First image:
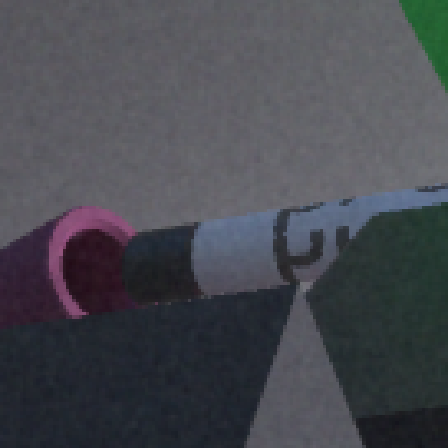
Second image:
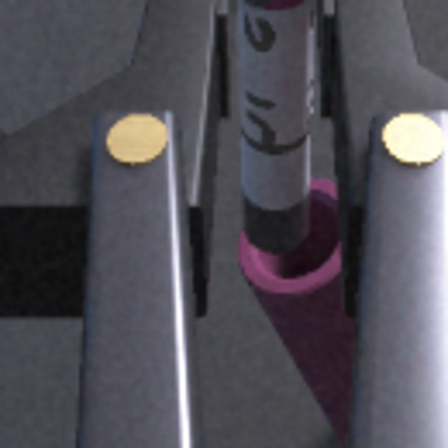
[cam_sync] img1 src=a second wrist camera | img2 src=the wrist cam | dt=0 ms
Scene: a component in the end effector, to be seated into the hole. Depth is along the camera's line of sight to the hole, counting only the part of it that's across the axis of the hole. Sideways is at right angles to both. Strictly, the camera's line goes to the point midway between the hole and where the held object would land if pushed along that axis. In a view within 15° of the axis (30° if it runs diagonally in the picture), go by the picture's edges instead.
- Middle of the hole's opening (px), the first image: (106, 271)
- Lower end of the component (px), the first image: (135, 269)
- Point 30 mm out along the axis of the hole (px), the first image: (288, 173)
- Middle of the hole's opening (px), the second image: (296, 233)
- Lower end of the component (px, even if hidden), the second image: (275, 229)
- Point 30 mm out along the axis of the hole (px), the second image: (220, 90)
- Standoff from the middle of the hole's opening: 8 mm
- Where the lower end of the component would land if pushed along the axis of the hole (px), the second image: (294, 263)
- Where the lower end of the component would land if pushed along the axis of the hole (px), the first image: (89, 294)
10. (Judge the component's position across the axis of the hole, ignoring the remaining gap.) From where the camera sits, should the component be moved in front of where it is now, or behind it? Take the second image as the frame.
behind
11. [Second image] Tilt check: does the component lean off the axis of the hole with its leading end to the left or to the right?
Left
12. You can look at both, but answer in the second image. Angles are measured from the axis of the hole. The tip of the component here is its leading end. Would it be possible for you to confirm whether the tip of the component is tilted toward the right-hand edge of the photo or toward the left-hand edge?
It is tilted toward the left-hand edge.
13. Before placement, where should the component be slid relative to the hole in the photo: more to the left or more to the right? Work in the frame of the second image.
It should be slid more to the right.
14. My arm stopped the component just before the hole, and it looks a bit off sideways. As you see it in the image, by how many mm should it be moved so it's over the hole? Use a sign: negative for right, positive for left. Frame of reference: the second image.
-2 mm
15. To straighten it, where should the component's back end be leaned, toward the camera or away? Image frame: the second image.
It should be leaned away from the camera.
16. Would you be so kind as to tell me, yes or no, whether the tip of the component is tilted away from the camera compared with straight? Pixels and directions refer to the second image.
Yes
